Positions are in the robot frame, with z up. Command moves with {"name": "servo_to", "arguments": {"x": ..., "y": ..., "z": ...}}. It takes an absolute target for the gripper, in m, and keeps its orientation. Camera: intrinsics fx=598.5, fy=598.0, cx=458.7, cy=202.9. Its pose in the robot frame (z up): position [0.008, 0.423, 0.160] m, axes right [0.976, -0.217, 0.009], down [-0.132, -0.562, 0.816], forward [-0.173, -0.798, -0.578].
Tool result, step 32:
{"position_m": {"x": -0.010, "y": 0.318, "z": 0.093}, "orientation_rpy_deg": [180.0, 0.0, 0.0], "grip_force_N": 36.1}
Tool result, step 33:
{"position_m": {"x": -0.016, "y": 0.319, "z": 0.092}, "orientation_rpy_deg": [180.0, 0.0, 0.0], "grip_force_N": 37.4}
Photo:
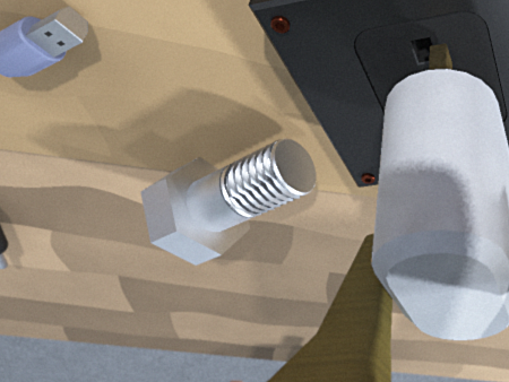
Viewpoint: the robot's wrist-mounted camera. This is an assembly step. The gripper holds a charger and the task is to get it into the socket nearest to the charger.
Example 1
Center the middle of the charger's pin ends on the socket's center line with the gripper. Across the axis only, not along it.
{"name": "servo_to", "arguments": {"x": -0.020, "y": 0.319, "z": 0.092}}
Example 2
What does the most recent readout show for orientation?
[180.0, 0.0, 0.0]
